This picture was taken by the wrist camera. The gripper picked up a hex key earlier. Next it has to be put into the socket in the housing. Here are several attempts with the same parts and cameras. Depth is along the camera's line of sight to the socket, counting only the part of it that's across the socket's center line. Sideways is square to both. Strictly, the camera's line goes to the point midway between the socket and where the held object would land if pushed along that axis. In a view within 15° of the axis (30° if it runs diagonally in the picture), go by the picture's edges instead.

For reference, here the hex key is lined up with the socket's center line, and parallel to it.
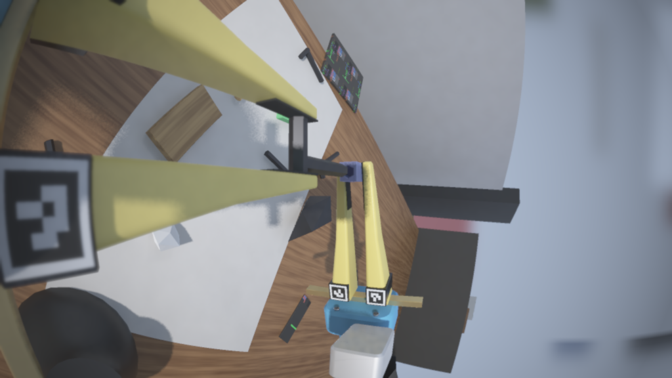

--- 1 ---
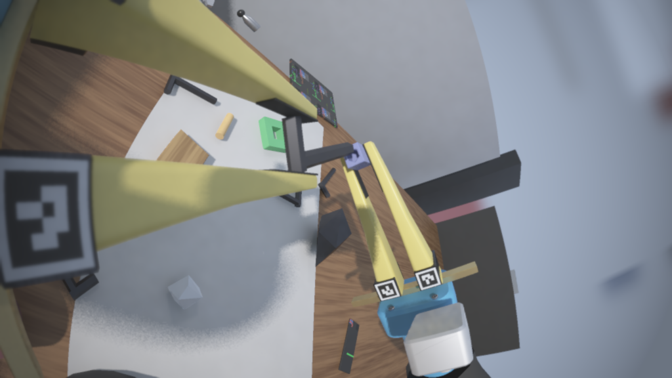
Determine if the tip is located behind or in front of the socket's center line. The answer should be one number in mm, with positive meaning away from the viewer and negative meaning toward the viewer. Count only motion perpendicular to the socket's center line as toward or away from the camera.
+2.8
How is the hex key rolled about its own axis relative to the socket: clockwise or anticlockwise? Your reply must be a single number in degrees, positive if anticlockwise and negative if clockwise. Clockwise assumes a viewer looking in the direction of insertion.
-21
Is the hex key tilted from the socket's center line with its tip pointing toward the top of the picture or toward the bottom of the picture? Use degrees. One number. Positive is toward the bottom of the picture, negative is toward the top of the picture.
-15

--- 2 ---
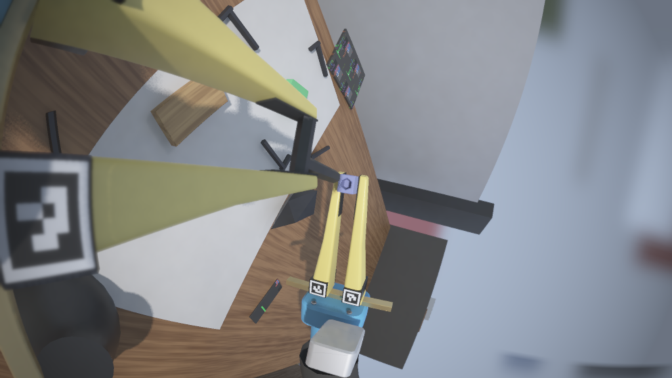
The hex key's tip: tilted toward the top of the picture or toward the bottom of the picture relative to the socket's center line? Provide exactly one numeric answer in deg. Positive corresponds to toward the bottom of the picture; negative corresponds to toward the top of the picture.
+5
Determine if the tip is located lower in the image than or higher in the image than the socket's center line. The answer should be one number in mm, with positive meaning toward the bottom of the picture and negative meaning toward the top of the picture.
-4.8
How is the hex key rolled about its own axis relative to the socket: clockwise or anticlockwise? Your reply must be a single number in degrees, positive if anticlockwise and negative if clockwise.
+2
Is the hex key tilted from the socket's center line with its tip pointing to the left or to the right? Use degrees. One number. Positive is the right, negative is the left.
-1

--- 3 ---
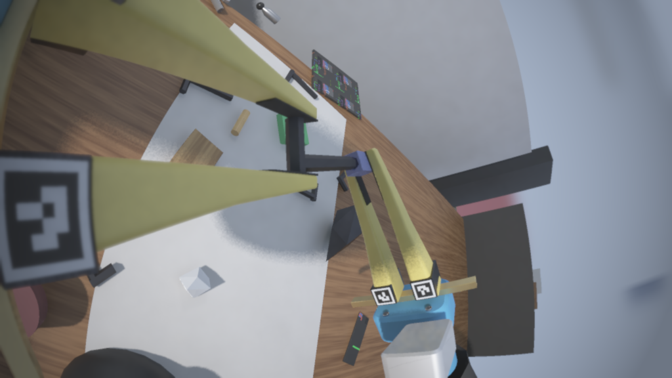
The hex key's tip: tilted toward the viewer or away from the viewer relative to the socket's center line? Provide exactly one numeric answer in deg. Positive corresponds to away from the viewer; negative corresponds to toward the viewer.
+1
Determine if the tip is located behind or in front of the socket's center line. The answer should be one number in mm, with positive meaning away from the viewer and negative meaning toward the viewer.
0.0
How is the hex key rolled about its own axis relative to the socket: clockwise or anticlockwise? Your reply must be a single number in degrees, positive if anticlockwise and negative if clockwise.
-17
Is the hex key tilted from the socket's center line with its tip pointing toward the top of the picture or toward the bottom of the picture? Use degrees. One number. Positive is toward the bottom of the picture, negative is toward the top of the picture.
-2

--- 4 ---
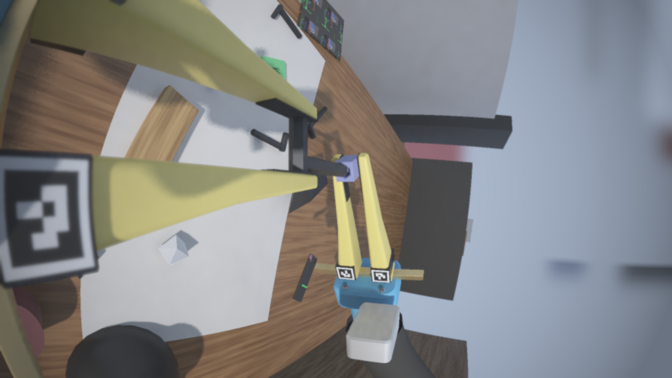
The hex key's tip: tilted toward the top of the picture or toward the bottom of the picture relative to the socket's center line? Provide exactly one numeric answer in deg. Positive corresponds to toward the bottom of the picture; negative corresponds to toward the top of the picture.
+17
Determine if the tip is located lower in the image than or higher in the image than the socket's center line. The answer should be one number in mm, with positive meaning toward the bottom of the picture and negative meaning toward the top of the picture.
-1.8
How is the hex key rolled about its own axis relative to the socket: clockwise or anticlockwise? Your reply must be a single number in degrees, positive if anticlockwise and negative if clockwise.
0
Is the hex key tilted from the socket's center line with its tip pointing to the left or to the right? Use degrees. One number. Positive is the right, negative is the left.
+4

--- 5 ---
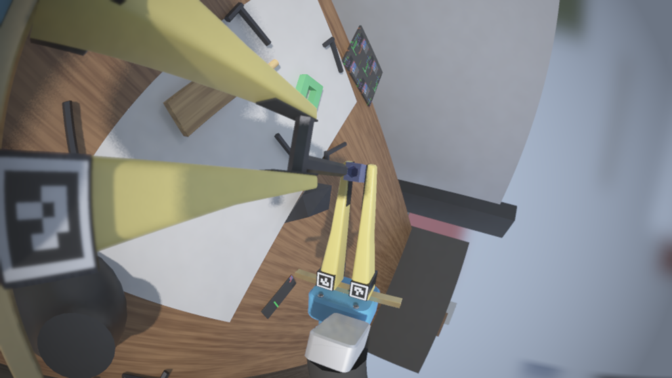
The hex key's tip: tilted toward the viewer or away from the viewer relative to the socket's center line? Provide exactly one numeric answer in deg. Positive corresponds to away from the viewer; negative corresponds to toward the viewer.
0
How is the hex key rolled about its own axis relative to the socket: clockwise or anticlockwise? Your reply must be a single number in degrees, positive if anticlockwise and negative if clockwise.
0
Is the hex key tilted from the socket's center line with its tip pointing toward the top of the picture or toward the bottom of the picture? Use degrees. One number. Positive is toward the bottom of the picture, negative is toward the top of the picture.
0

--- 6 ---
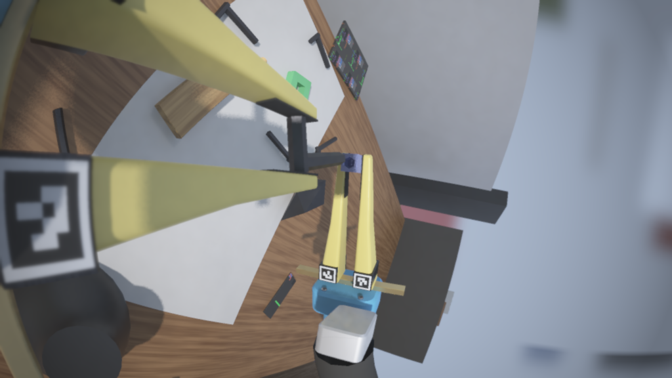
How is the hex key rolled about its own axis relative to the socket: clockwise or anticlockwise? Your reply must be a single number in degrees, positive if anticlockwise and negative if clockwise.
+7
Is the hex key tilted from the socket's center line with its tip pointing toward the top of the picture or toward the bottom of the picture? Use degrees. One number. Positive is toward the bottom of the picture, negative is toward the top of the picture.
-6

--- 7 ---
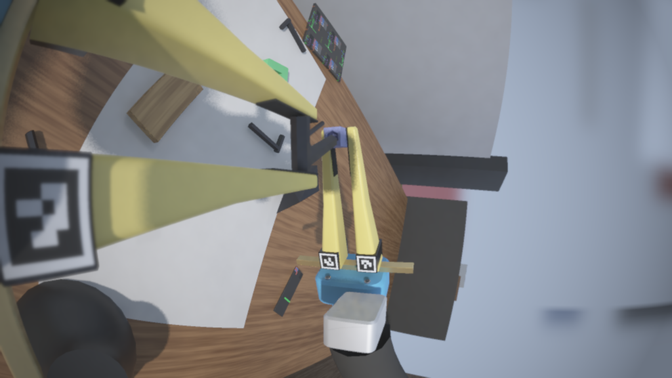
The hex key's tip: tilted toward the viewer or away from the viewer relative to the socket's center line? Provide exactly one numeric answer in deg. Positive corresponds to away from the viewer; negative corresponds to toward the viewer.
+8
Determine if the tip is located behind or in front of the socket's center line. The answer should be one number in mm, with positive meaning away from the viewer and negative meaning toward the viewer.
-2.4
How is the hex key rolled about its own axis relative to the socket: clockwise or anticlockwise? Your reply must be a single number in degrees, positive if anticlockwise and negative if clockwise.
-7
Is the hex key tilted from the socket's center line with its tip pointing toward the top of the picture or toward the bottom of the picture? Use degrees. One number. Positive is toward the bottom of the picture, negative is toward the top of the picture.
-11
